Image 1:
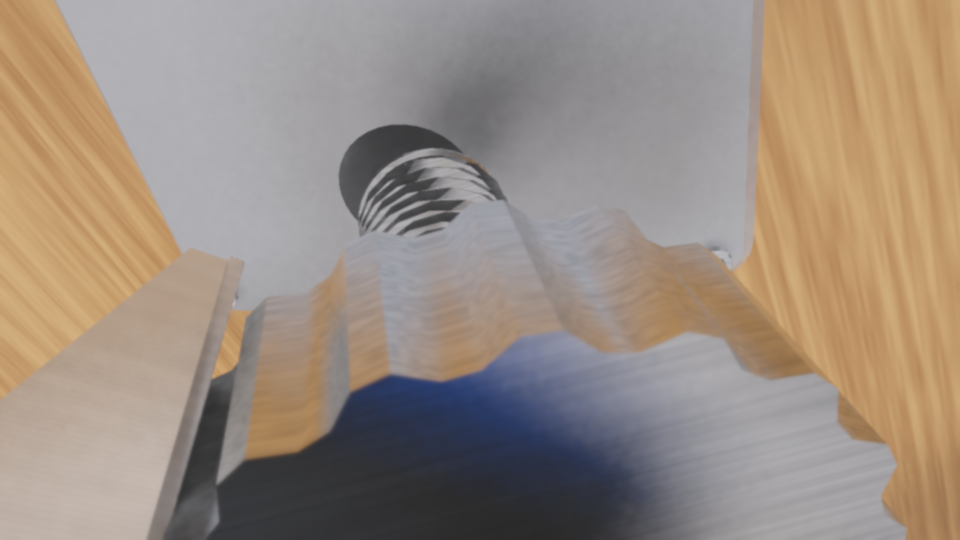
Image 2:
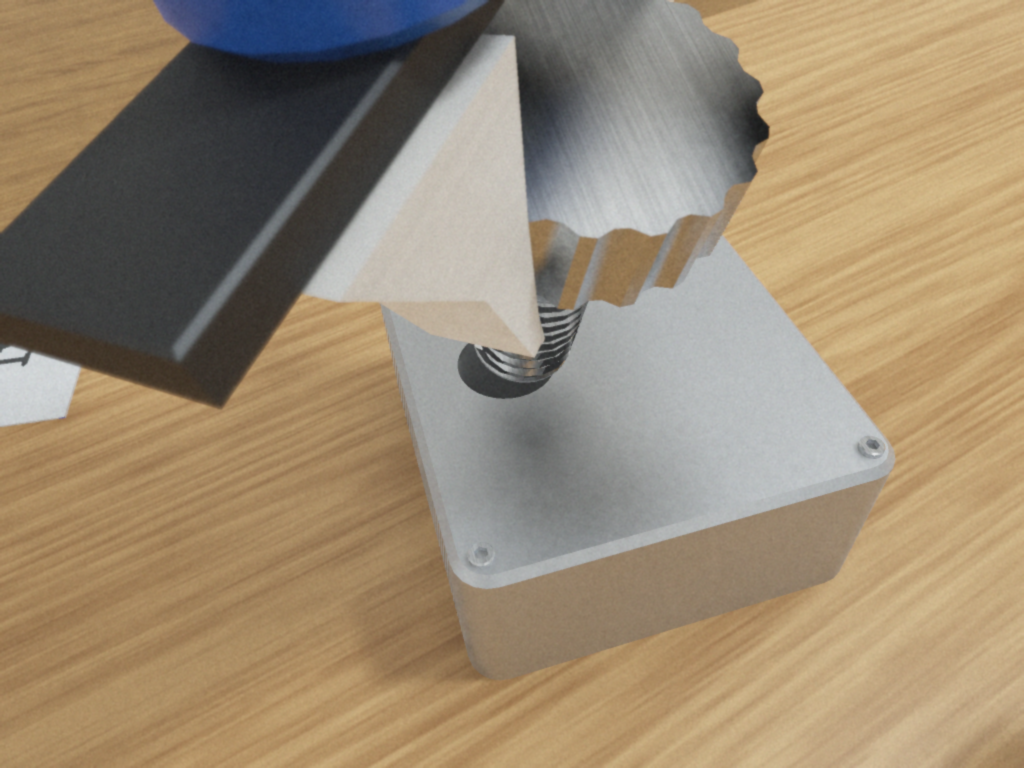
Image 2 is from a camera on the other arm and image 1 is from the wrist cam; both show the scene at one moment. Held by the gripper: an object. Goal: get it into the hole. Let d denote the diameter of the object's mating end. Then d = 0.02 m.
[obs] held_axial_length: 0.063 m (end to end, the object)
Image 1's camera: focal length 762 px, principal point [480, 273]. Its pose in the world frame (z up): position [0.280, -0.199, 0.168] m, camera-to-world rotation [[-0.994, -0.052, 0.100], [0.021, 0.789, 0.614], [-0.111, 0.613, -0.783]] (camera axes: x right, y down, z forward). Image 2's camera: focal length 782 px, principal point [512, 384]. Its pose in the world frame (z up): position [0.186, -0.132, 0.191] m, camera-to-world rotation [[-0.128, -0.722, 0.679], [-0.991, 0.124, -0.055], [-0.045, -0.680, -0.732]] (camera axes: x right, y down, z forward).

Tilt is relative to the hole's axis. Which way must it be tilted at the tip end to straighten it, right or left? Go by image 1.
right
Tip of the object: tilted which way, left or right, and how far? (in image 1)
13° to the left
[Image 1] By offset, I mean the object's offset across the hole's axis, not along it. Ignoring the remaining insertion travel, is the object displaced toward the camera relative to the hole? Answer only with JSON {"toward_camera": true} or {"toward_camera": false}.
{"toward_camera": true}
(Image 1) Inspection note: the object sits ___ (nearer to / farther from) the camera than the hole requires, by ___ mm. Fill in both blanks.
Nearer to, 4 mm
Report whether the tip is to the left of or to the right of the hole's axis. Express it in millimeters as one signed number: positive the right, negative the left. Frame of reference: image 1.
4
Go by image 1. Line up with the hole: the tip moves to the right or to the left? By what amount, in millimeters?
Left, 4 mm
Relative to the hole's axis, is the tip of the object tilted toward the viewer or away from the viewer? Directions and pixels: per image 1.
Away
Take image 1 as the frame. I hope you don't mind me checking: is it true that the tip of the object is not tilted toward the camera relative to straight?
Yes
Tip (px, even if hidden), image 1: [431, 215]
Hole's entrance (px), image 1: [408, 188]
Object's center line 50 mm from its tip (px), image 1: [504, 493]
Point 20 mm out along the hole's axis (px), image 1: [379, 271]
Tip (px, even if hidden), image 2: [521, 340]
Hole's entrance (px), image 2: [506, 362]
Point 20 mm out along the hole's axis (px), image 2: [501, 289]
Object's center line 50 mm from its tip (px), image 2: [567, 160]
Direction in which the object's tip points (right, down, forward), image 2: [-0.12, 0.46, 0.88]
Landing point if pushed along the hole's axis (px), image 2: [523, 378]
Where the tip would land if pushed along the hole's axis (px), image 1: [443, 173]
